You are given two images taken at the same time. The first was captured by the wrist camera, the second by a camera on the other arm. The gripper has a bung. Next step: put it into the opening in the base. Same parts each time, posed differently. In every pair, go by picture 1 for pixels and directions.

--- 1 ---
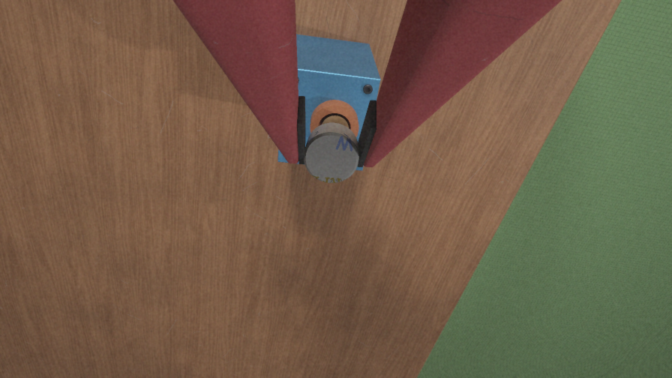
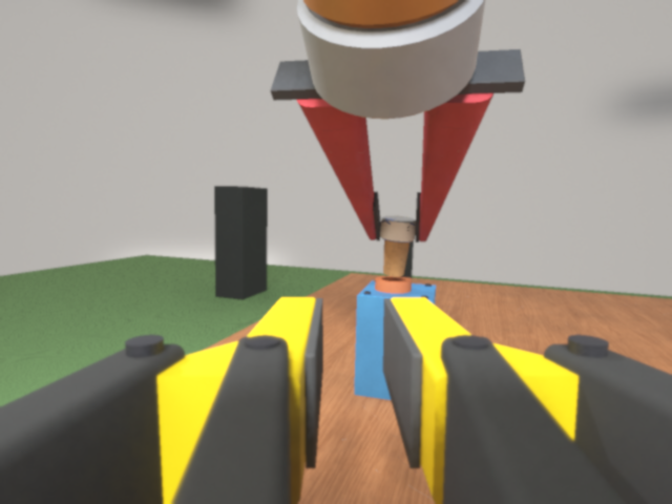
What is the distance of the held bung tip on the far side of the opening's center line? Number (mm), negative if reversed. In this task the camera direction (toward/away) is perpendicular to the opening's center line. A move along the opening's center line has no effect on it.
-1.7

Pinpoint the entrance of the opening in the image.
(334, 128)

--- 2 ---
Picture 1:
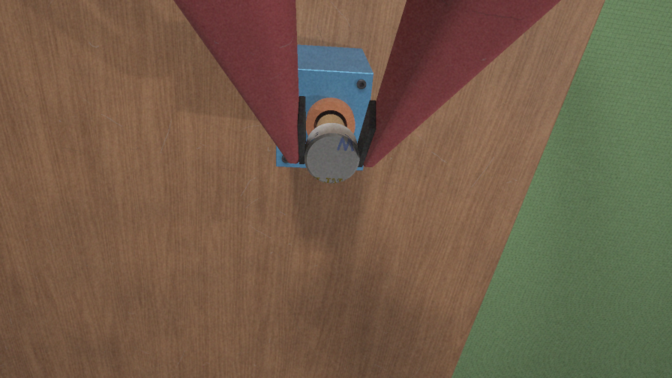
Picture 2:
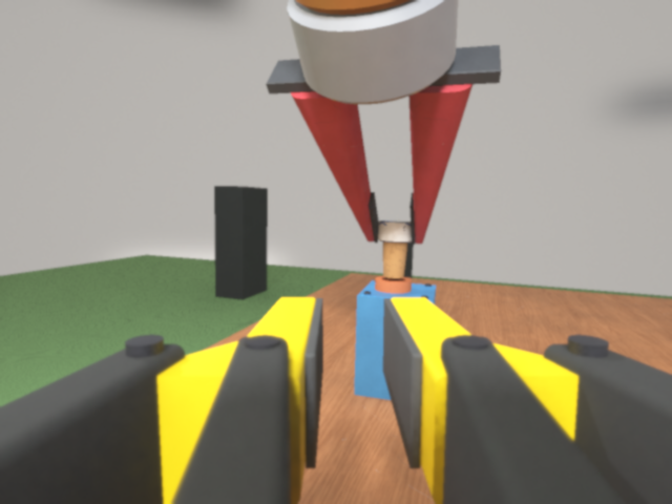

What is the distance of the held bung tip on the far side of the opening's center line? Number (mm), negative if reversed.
0.0

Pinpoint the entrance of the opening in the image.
(330, 126)

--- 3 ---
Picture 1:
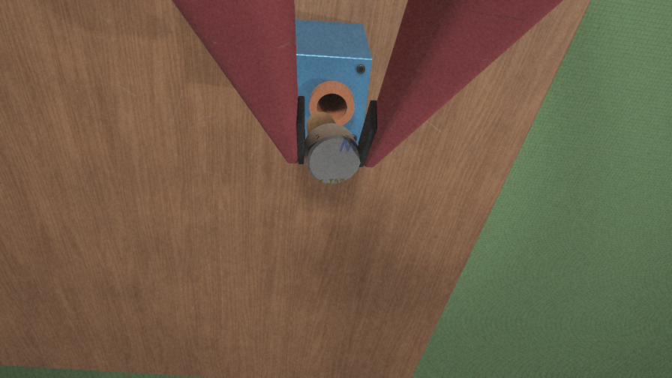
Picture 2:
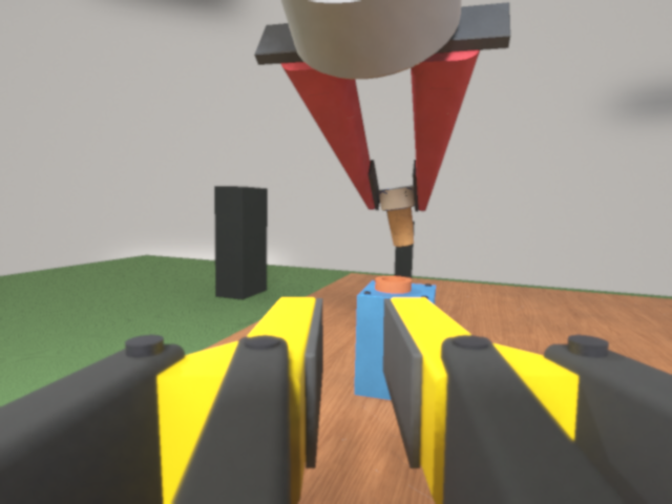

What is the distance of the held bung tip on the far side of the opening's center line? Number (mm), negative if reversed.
-2.7

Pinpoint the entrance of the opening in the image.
(331, 107)

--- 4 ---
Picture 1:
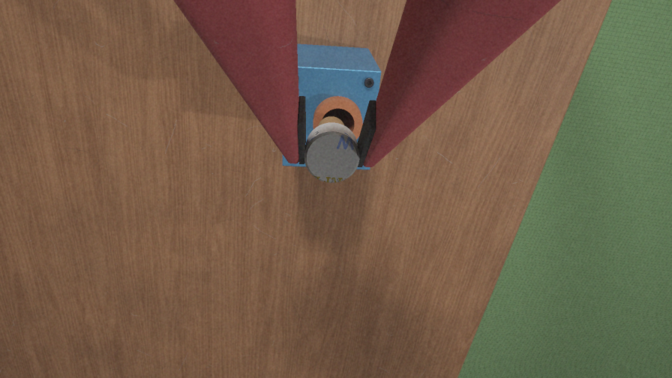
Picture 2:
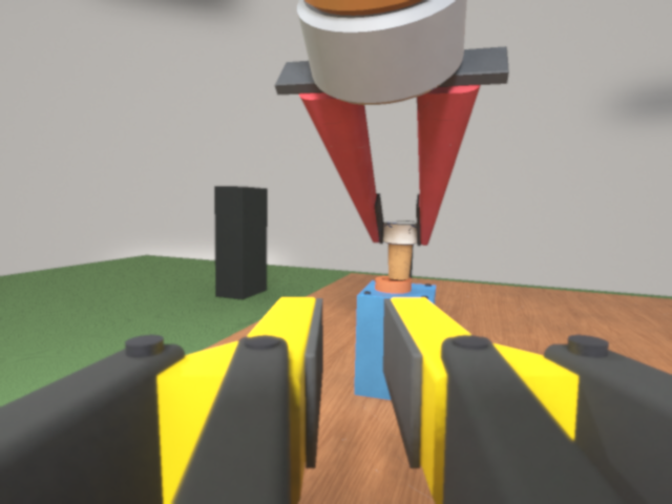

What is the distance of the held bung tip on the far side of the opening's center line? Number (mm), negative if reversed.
2.1

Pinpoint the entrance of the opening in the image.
(337, 124)

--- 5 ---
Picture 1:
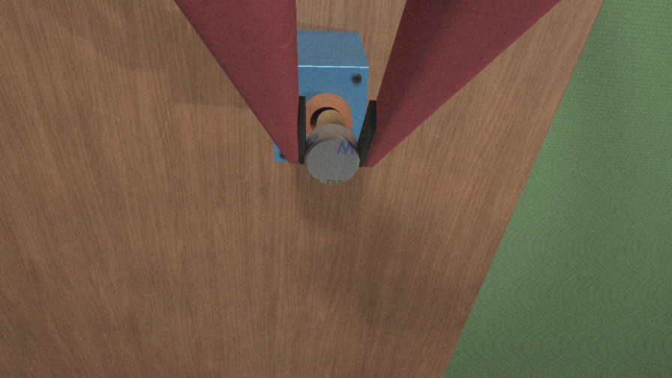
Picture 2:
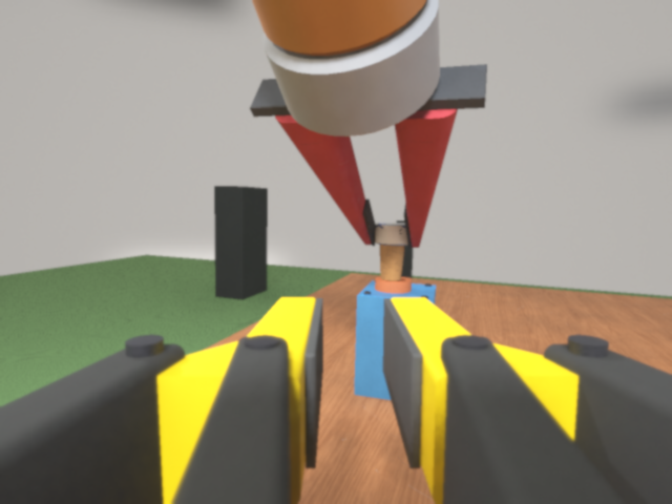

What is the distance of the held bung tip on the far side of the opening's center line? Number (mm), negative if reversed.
0.0

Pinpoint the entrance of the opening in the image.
(326, 122)
